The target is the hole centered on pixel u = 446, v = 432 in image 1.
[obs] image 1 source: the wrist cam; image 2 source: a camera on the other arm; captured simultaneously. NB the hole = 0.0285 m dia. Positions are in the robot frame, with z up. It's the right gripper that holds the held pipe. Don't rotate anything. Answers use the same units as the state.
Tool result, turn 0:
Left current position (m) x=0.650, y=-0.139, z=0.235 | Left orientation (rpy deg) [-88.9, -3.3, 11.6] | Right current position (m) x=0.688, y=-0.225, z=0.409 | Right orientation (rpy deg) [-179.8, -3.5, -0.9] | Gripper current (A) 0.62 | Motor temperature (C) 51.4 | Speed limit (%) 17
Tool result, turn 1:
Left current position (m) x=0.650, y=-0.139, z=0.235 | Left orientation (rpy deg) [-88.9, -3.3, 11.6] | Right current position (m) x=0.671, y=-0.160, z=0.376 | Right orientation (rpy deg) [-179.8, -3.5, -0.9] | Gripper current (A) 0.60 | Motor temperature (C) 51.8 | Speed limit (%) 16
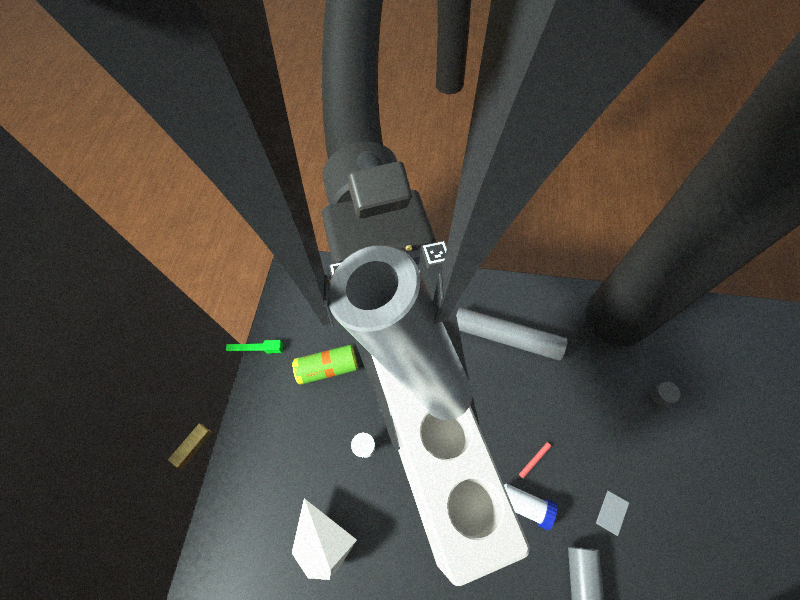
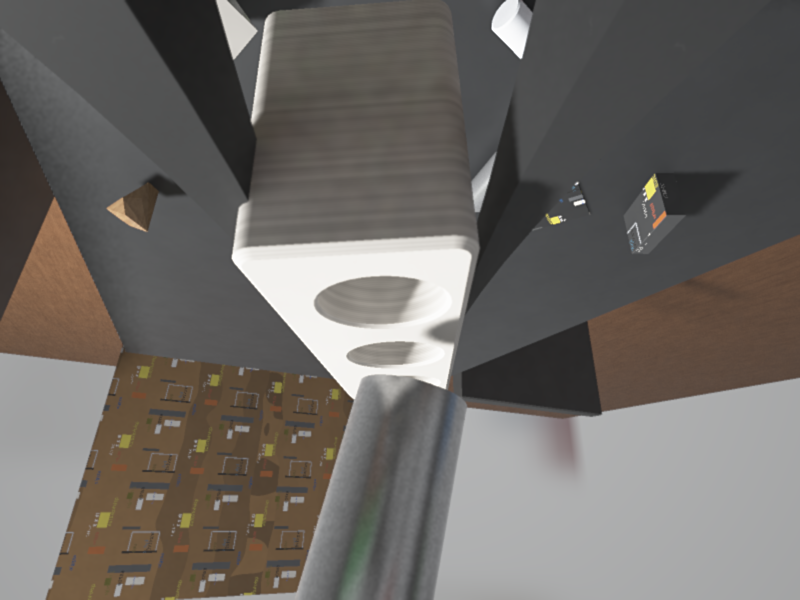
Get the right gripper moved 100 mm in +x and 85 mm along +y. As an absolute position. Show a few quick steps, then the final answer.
Now at x=0.671, y=-0.160, z=0.376
Move by x=0.100, y=0.085, z=0.000
x: 0.671 + 0.100 = 0.771
y: -0.160 + 0.085 = -0.075
z: 0.376 + 0.000 = 0.376
Answer: x=0.771, y=-0.075, z=0.376
